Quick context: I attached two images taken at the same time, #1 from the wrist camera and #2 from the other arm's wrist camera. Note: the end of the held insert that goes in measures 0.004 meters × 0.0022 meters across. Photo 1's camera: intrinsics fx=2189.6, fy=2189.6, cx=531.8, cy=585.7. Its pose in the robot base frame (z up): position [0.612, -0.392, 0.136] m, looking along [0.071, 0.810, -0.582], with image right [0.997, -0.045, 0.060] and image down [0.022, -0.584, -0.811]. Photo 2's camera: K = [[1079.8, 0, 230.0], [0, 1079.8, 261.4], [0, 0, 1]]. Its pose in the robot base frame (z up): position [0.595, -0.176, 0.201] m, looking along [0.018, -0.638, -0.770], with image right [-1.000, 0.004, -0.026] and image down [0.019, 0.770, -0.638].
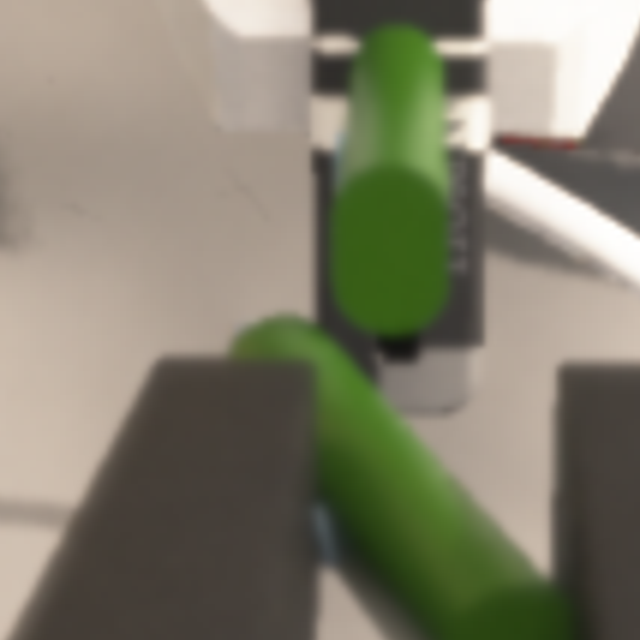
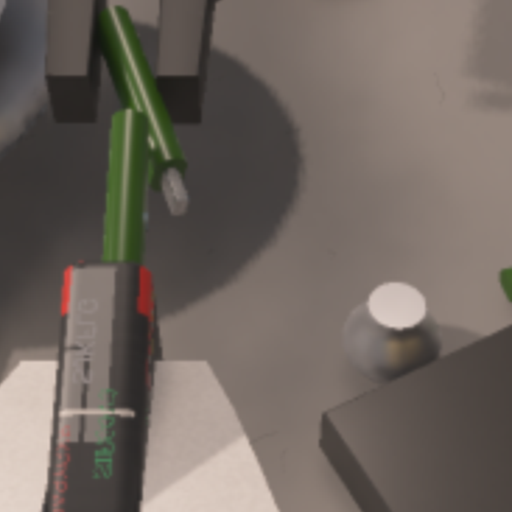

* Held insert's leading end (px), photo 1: (254, 352)

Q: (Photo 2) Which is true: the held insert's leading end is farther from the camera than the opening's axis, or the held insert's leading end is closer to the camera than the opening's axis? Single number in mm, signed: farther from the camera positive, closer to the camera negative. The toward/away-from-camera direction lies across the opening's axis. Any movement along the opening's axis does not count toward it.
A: -7.2
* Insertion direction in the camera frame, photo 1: [-0.05, -0.43, 0.90]

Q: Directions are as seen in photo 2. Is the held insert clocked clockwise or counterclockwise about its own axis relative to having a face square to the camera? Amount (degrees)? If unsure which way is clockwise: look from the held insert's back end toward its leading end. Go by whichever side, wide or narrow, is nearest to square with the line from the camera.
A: Unclear from this view: somewhere between 15.0 deg counterclockwise and 66.0 deg counterclockwise. A closer look or another angle would help.

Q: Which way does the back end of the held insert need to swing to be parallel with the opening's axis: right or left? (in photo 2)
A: Right
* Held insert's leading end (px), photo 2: (180, 207)
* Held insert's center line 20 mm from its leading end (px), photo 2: (144, 109)
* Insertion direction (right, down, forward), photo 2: [0.00, 0.87, -0.49]

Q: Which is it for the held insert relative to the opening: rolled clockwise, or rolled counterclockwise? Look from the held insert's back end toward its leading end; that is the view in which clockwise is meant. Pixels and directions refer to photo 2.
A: Counterclockwise
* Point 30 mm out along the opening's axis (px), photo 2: (137, 197)

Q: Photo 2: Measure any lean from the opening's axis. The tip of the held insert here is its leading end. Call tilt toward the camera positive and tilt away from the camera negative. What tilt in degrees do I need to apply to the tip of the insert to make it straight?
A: -1.8°

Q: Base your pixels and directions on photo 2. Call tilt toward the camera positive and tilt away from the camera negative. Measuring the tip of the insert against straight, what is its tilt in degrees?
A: +1.8°
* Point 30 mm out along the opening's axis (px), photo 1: (392, 513)
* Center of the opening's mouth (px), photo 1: (397, 328)
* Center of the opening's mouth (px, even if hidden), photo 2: (129, 366)
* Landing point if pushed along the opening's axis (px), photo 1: (279, 227)
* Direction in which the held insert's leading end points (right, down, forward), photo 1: [-0.36, -0.41, 0.84]
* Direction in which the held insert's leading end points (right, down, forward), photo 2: [0.32, 0.82, -0.47]
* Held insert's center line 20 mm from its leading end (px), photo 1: (367, 493)

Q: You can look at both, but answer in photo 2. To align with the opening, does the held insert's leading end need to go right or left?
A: Left

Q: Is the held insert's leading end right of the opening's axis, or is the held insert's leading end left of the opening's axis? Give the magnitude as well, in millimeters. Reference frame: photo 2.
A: 6.9 mm right
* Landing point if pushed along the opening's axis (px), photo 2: (176, 347)
